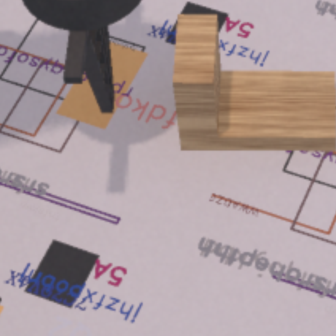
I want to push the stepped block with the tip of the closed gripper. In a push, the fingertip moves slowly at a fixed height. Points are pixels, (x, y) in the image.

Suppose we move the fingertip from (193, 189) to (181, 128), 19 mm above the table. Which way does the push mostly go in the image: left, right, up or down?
up

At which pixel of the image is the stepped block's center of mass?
(230, 94)

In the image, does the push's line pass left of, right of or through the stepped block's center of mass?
Left of it

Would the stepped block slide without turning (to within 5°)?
No.
